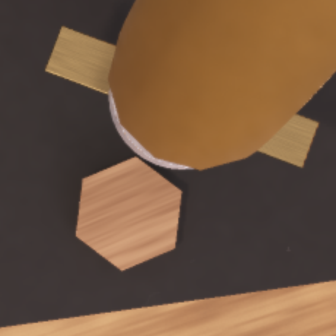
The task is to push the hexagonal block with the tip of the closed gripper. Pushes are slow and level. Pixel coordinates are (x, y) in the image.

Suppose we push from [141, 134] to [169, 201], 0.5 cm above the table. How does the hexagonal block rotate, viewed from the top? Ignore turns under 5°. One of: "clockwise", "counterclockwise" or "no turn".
clockwise
